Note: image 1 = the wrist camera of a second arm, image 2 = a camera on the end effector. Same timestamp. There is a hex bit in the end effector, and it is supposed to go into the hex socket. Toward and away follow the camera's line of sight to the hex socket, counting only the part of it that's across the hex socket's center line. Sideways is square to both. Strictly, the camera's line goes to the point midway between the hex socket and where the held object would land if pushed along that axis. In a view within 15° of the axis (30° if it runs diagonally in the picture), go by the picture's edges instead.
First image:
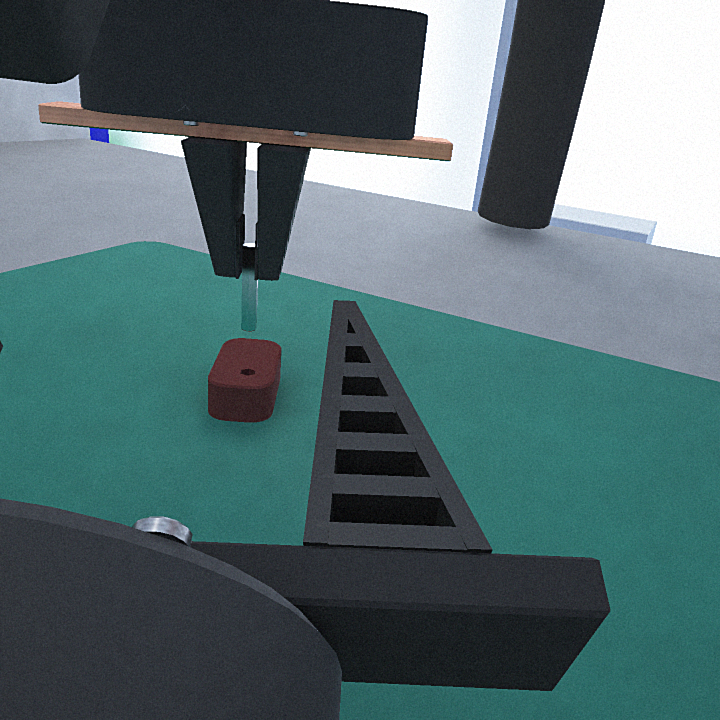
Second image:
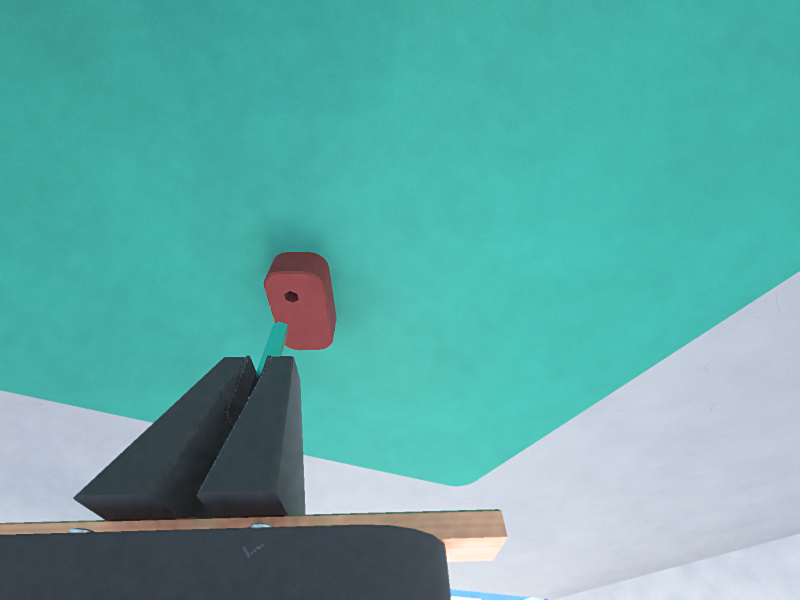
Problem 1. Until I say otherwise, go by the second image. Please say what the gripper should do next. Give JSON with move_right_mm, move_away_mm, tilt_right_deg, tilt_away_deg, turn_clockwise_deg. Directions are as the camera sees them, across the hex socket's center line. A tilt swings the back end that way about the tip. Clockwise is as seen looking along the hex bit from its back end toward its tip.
{"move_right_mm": 0.0, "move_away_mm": 0.0, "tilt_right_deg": 0, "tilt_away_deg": 0, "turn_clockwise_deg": 0}

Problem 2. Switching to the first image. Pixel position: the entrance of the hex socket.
(247, 372)

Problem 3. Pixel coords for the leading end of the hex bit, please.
(248, 329)

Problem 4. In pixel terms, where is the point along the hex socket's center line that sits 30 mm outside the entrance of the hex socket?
(249, 300)

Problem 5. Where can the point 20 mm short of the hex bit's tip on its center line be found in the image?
(250, 279)

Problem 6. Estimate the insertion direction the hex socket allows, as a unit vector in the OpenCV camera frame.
[-0.09, 0.91, 0.41]

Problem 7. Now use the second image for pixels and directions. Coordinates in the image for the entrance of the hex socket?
(291, 296)

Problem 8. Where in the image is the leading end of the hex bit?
(281, 326)

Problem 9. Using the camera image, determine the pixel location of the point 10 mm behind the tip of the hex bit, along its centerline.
(275, 345)

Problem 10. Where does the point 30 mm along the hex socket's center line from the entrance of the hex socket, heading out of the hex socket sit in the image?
(274, 349)

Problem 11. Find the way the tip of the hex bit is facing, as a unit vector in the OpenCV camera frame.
[-0.03, -0.64, 0.76]

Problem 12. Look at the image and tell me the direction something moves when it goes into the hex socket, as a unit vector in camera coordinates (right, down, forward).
[-0.03, -0.64, 0.76]

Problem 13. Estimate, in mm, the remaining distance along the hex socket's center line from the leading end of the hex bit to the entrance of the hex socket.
18.4 mm

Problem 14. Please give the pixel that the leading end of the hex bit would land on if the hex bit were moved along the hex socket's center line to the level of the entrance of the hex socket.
(291, 296)

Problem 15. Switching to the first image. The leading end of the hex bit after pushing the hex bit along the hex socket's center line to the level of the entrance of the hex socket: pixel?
(247, 372)

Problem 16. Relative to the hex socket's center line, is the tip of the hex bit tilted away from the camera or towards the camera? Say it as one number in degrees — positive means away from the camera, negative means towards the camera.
0
